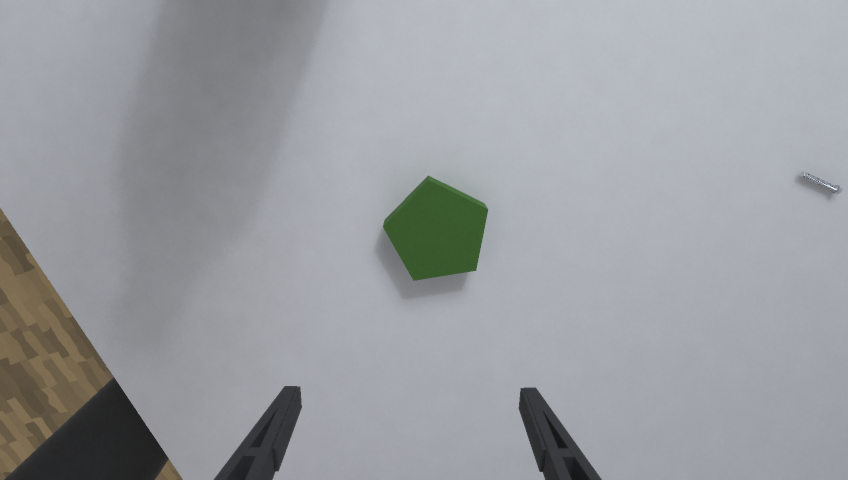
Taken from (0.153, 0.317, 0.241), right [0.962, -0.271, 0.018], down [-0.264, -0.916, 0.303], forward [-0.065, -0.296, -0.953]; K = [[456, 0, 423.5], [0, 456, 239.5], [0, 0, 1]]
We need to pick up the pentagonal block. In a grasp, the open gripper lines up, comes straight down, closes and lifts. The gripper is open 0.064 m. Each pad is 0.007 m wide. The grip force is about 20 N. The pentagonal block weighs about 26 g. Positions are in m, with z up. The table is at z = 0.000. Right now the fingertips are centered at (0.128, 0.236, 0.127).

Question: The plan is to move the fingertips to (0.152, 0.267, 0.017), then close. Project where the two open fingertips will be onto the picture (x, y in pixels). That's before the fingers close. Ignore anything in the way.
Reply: (377, 196) and (505, 198)

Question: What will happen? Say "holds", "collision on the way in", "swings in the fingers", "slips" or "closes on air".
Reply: closes on air

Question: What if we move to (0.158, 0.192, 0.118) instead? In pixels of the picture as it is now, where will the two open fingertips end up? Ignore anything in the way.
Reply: (437, 464) and (625, 464)

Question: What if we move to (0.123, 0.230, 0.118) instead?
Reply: (299, 399) and (502, 400)

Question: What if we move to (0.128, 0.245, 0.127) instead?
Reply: (290, 372) and (513, 374)

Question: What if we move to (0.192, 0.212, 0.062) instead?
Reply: (495, 312) and (641, 314)

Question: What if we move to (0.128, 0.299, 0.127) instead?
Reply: (212, 191) and (467, 195)

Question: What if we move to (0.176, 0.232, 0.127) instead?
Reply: (462, 369) and (681, 371)
